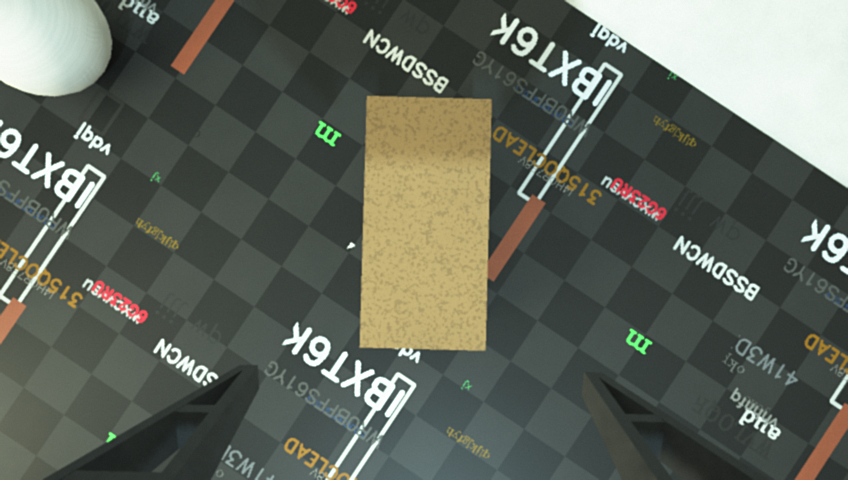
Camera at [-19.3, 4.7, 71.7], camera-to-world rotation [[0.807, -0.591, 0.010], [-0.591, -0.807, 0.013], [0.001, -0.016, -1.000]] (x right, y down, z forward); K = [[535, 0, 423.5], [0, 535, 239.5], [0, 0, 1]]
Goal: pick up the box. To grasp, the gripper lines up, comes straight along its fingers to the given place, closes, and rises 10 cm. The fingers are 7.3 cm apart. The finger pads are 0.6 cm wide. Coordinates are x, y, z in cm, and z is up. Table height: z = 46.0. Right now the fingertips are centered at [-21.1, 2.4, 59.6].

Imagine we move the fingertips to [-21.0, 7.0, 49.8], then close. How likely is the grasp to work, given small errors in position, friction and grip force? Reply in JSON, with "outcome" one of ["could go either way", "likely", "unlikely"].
{"outcome": "unlikely"}
